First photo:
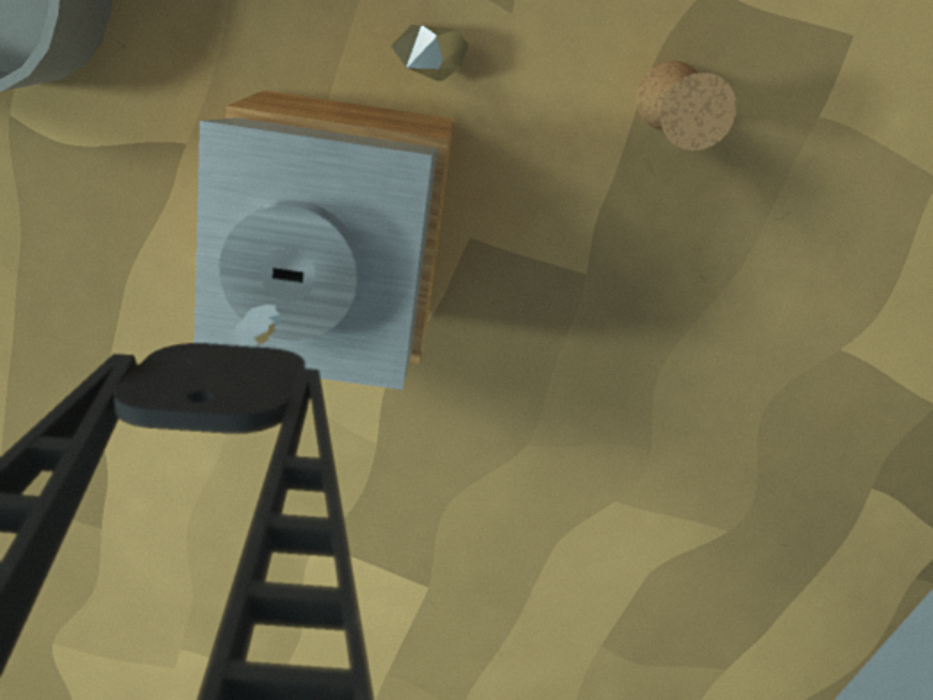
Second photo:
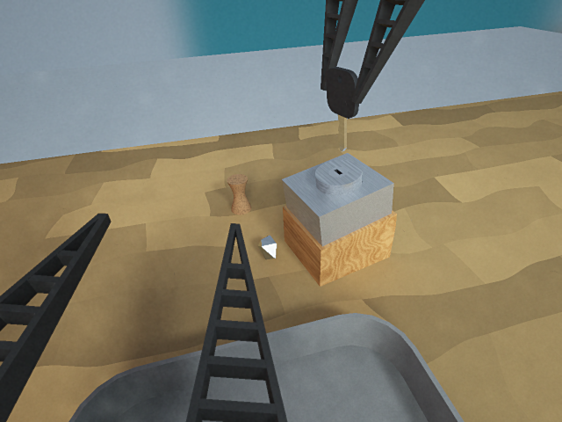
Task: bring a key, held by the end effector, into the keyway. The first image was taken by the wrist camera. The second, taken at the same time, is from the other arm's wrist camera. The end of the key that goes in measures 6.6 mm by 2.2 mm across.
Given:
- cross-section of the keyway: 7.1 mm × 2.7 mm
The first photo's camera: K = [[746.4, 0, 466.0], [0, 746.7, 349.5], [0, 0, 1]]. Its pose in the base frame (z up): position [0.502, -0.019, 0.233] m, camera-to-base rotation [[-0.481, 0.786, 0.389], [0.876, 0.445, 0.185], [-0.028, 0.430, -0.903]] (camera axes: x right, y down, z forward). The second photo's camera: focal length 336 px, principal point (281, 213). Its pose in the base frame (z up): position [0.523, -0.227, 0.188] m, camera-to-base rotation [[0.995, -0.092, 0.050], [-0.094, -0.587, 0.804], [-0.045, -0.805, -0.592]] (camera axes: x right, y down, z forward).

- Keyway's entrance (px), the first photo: (288, 275)
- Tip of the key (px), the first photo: (270, 309)
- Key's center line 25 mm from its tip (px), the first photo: (237, 355)
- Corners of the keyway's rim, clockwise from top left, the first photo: (272, 267), (304, 271), (303, 283), (272, 278)
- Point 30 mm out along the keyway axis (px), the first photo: (250, 311)
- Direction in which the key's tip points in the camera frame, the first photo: [0.00, -0.38, 0.93]
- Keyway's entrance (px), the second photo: (338, 171)
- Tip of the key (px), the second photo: (342, 150)
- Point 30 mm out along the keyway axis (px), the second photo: (336, 131)
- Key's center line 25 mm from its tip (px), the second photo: (342, 113)
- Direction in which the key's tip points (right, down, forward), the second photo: [0.11, 0.80, 0.60]
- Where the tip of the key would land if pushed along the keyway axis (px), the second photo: (343, 169)
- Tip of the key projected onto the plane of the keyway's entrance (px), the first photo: (287, 292)

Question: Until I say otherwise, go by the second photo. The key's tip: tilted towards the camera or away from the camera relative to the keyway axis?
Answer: Towards

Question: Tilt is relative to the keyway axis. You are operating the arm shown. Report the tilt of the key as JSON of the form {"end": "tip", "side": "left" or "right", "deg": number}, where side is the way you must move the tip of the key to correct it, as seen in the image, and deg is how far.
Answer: {"end": "tip", "side": "right", "deg": 2}

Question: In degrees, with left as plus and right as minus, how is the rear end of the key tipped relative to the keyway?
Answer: -2°

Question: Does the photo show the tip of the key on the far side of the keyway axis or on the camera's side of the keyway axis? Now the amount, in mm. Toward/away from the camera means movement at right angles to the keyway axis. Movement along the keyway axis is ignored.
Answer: 2.3 mm to the far side

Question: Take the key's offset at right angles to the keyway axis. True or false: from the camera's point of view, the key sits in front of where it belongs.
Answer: False
